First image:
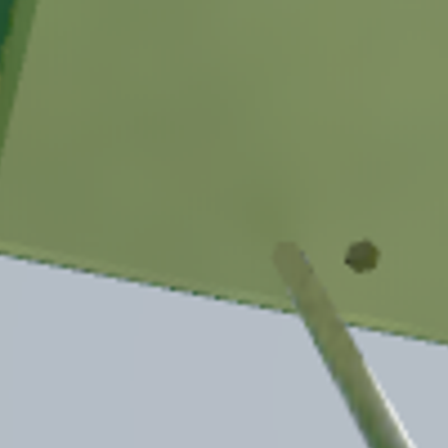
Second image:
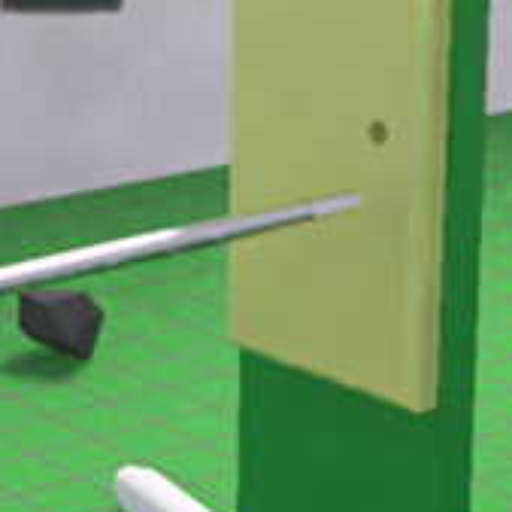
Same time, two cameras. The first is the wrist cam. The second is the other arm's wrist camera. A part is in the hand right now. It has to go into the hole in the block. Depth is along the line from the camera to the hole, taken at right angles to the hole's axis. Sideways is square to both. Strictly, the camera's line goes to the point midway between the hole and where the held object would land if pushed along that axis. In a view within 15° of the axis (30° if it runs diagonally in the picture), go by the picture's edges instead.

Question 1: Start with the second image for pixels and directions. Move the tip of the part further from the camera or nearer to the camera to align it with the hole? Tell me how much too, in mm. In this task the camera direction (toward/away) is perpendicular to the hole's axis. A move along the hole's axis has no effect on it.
3 mm nearer

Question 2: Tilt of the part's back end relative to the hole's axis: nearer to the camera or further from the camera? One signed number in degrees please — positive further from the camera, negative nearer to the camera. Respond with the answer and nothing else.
0

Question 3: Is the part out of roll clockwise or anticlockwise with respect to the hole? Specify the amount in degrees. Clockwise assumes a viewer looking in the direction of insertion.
Hard to tell from this view: probably between 41 degrees clockwise and 6 degrees clockwise. A closer look or another angle would help.
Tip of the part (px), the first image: (286, 254)
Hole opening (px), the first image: (362, 256)
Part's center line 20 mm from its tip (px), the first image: (321, 318)
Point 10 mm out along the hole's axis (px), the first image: (381, 286)
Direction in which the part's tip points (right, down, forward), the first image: [-0.24, -0.35, 0.91]
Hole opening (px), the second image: (378, 133)
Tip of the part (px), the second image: (355, 199)
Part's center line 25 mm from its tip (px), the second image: (227, 229)
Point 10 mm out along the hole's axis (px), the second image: (328, 143)
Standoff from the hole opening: 5 mm
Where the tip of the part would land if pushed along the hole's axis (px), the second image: (377, 194)
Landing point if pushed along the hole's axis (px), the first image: (279, 241)

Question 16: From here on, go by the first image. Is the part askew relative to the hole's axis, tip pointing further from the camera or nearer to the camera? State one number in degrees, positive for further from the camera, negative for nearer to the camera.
0
